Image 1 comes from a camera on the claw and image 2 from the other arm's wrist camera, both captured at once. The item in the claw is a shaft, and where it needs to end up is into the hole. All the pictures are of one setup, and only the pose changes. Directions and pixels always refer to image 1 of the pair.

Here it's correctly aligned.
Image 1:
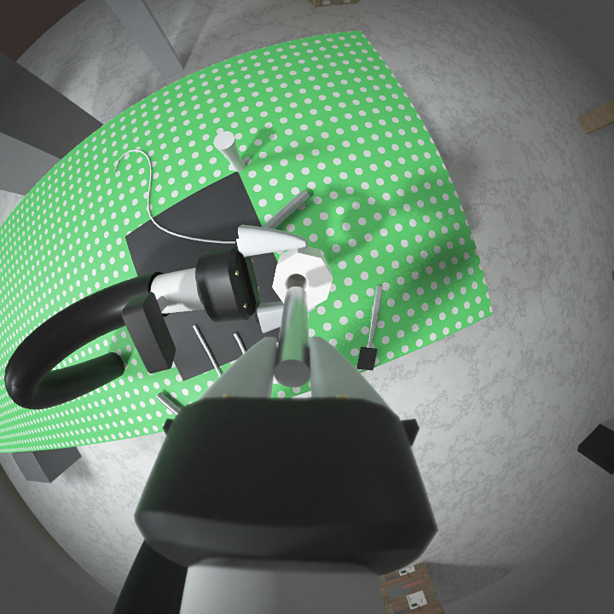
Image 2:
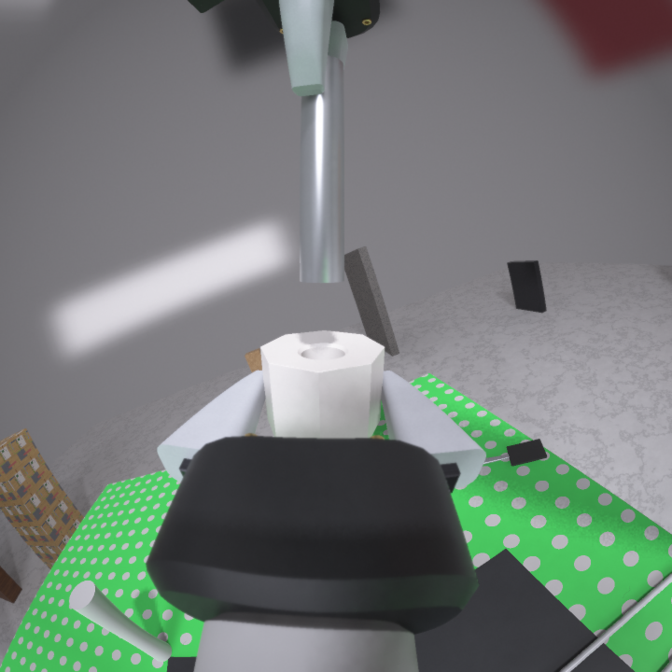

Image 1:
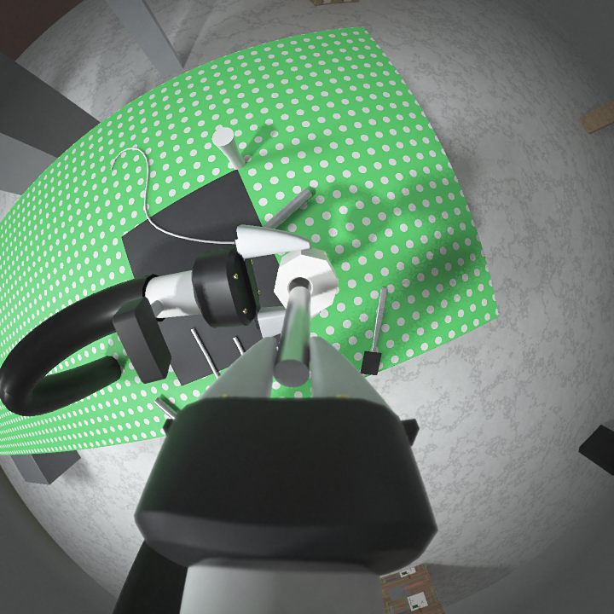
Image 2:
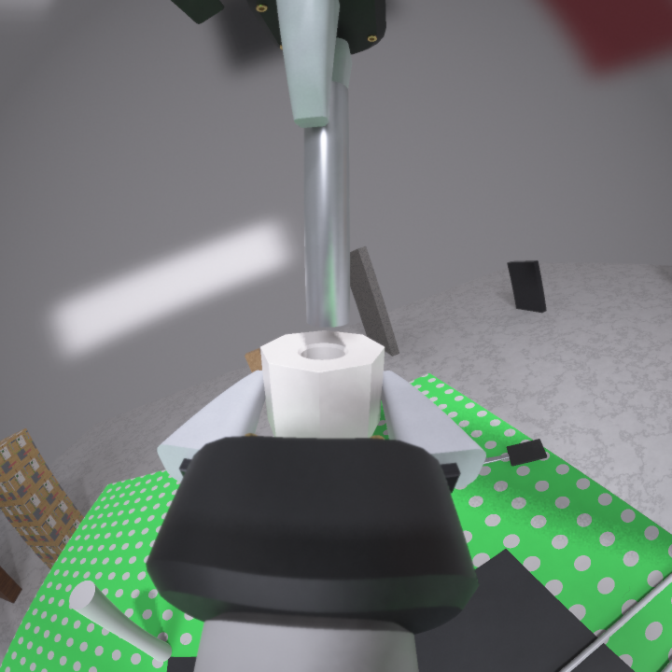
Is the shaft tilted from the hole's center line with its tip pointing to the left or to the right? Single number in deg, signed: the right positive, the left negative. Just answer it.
+2
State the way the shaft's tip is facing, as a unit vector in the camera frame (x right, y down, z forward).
[0.02, -0.42, 0.91]

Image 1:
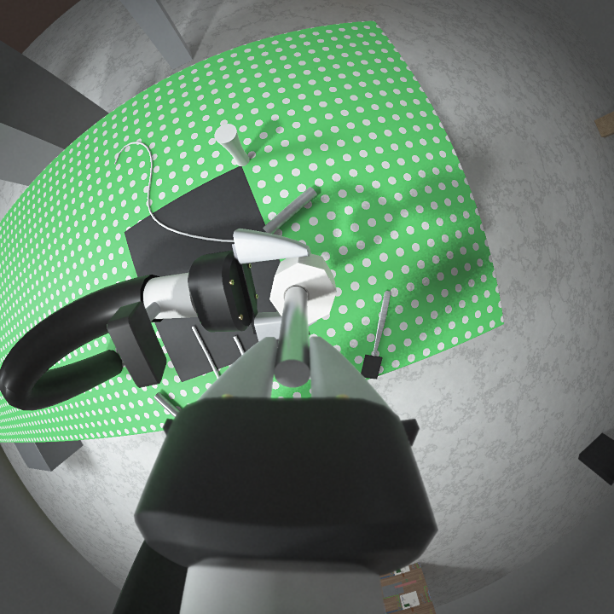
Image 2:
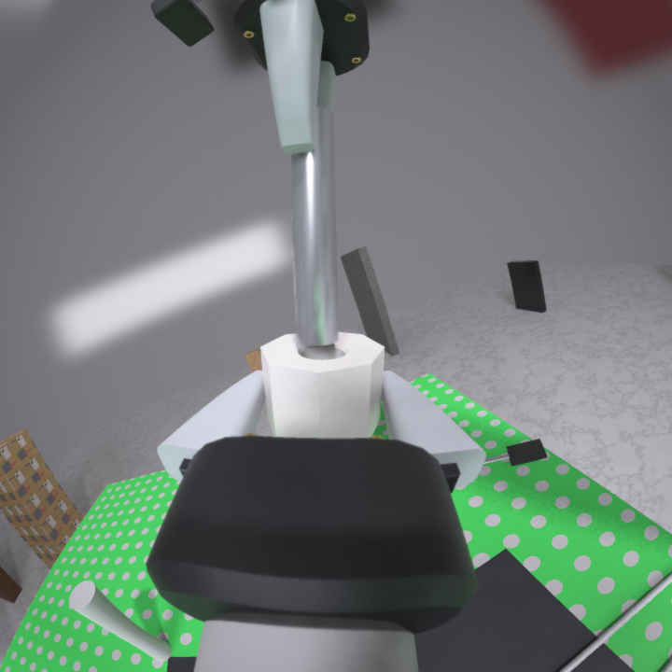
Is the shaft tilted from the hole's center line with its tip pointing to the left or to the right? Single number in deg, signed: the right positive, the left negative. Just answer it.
-2
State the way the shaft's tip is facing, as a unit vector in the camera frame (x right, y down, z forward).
[-0.02, -0.42, 0.91]

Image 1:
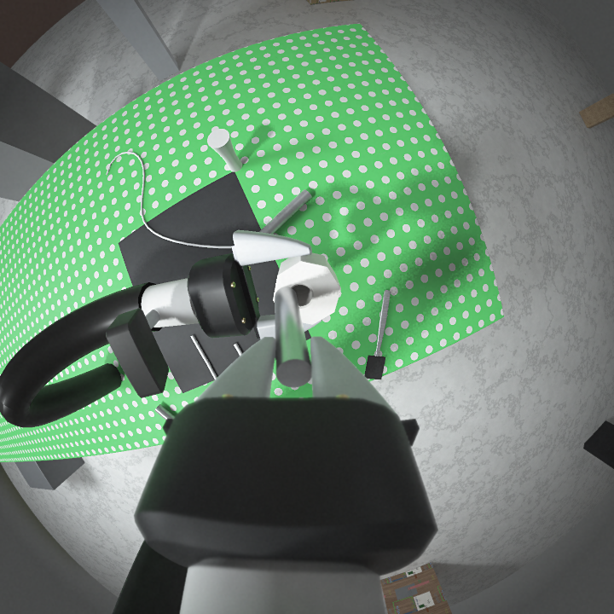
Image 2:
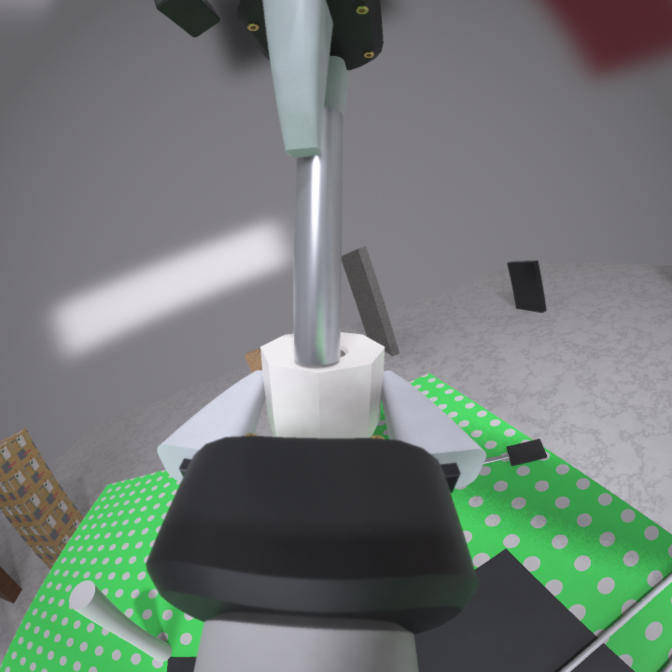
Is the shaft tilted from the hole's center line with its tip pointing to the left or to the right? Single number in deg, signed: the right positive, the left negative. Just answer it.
-6
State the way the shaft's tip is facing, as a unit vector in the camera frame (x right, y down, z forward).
[-0.11, -0.41, 0.90]
